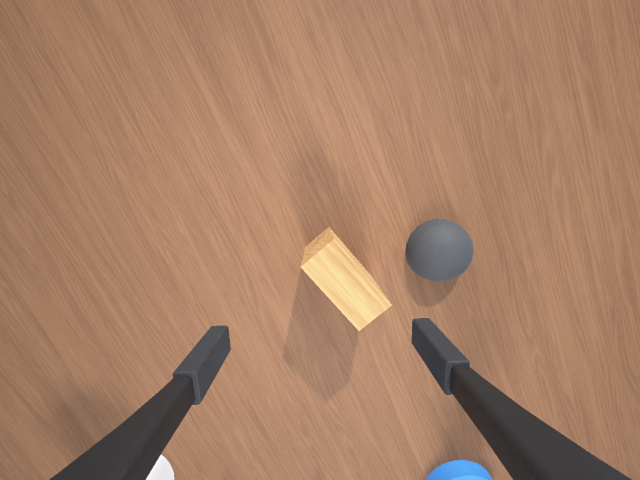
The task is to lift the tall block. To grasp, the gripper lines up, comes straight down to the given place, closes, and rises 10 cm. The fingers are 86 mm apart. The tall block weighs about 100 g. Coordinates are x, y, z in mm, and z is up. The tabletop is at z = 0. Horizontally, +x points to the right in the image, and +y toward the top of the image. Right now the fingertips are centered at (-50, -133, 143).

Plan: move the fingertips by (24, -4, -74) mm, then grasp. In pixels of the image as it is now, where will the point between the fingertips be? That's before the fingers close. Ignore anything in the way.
(350, 285)

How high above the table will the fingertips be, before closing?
69 mm

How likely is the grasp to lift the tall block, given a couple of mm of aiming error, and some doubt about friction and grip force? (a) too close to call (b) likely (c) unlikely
b
